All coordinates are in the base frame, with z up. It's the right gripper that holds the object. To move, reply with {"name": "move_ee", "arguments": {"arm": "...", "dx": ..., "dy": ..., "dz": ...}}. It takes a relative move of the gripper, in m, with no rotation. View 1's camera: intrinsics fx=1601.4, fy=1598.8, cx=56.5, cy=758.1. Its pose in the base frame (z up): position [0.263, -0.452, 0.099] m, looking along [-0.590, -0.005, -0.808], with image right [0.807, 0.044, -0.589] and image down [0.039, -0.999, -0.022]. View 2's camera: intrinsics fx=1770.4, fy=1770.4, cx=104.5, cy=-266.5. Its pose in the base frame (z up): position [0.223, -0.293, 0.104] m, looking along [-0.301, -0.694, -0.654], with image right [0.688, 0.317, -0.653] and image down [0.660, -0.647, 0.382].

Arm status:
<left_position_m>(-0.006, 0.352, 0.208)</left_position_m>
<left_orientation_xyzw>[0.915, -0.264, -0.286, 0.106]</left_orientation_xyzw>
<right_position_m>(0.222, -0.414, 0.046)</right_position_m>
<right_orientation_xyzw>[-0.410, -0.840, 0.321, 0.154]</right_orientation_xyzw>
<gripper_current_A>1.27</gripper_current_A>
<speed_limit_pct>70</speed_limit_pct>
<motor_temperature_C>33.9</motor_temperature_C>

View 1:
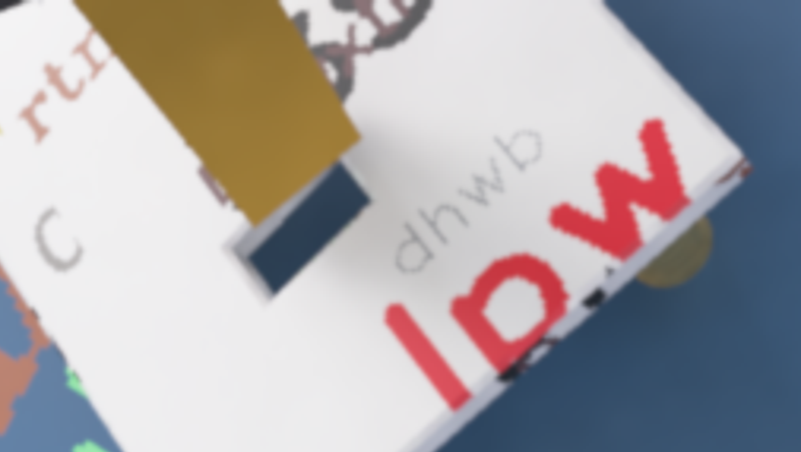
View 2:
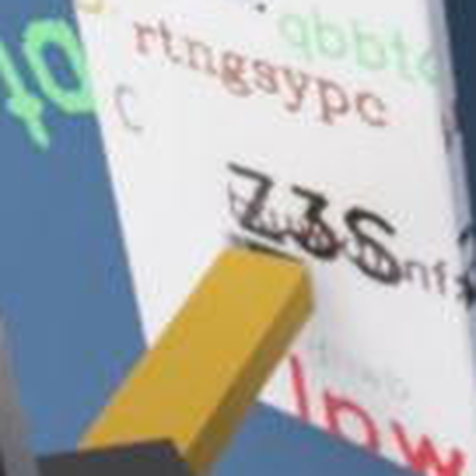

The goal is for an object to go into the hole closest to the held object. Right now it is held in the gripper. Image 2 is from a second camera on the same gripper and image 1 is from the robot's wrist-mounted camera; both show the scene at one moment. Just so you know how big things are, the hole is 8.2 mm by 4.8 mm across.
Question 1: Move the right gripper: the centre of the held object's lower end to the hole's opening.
{"name": "move_ee", "arguments": {"arm": "right", "dx": -0.001, "dy": -0.003, "dz": -0.002}}
